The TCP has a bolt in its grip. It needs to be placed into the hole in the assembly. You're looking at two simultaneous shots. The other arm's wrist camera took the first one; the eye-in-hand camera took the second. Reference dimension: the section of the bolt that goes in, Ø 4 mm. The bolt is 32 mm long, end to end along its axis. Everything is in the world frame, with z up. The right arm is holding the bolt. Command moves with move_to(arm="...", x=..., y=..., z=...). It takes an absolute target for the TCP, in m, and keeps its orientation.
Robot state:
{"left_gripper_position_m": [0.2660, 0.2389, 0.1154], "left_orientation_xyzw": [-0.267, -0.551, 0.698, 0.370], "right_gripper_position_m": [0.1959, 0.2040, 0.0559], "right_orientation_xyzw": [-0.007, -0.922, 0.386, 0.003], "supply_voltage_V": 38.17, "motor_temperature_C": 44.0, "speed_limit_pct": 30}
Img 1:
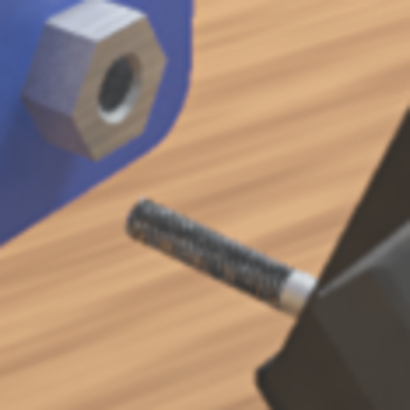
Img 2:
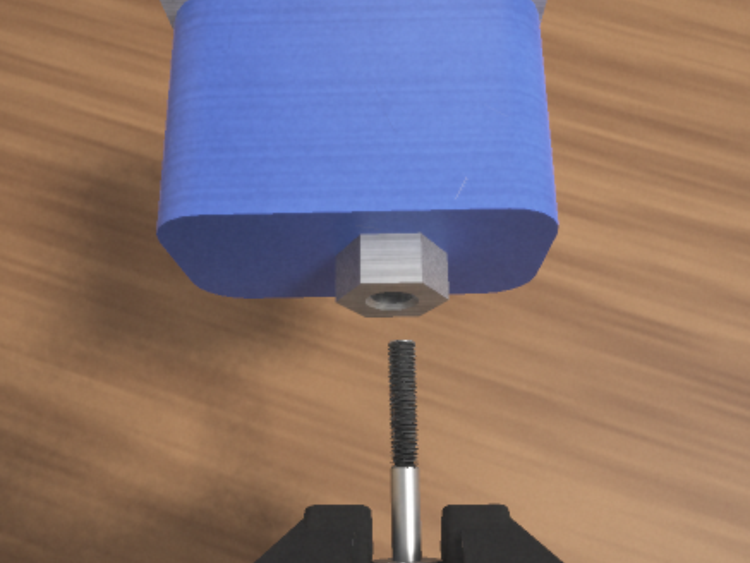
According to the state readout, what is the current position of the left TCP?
[0.2660, 0.2389, 0.1154]
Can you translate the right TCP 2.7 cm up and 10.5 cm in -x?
move_to(arm="right", x=0.0909, y=0.2040, z=0.0829)
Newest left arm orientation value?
[-0.267, -0.551, 0.698, 0.370]
